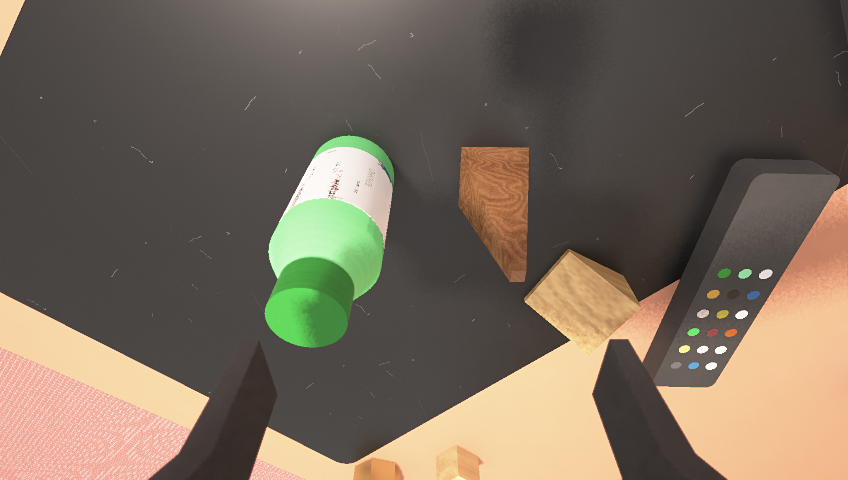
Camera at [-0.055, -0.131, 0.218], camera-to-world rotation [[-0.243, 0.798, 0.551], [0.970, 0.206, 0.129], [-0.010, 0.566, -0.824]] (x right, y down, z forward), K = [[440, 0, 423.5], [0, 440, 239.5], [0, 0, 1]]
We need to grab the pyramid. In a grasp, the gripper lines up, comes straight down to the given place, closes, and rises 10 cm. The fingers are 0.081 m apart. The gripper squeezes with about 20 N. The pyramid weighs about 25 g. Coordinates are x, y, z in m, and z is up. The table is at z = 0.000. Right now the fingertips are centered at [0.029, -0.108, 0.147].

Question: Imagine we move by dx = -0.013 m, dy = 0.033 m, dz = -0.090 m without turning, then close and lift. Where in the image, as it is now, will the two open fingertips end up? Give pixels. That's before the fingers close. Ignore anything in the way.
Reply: [419, 185] and [619, 183]

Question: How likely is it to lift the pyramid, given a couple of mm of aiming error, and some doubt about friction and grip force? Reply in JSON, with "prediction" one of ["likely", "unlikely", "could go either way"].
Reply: {"prediction": "unlikely"}

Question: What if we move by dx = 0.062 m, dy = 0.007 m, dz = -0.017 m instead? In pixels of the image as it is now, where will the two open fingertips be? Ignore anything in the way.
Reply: [295, 444] and [522, 444]

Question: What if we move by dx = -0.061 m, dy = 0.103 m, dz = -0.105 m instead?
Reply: [618, 102] and [826, 99]
